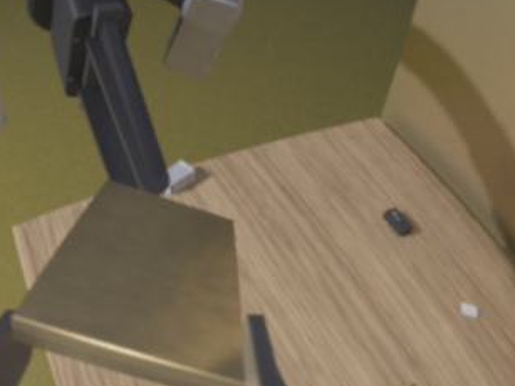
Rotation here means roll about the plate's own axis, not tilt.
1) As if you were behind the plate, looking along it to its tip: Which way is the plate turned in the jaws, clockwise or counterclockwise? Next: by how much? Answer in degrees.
clockwise, 18°
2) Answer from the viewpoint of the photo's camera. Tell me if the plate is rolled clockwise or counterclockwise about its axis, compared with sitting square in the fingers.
clockwise
